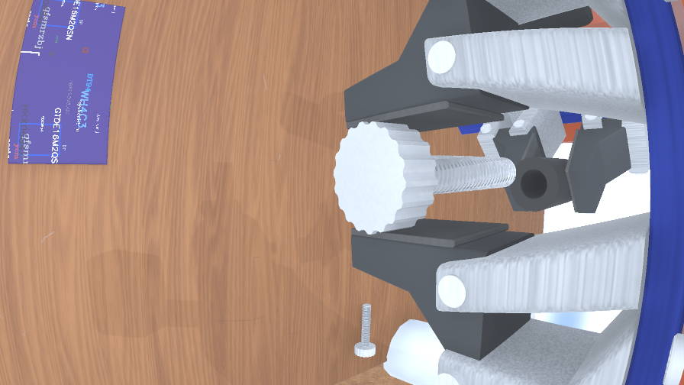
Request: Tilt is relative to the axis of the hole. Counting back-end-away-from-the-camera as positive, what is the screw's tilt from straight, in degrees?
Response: 2 degrees
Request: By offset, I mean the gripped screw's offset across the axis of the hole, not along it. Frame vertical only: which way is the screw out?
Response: Toward the top
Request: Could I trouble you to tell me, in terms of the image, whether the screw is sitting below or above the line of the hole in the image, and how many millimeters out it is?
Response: Above, 4.0 mm
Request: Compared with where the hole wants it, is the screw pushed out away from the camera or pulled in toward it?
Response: Pushed out
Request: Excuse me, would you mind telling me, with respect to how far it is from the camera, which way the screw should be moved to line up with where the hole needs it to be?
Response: Nearer the camera
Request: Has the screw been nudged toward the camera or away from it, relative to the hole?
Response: Away from it
